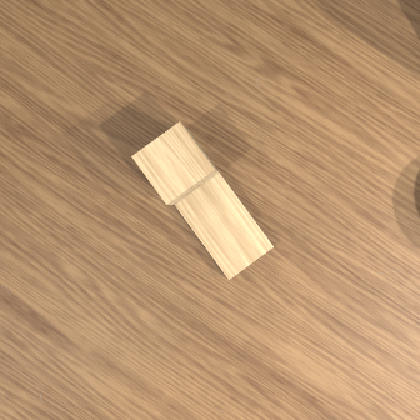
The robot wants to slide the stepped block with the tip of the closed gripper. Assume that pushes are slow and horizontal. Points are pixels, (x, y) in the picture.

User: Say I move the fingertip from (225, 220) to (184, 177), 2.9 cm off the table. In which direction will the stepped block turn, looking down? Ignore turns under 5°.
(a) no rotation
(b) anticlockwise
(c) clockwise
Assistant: a
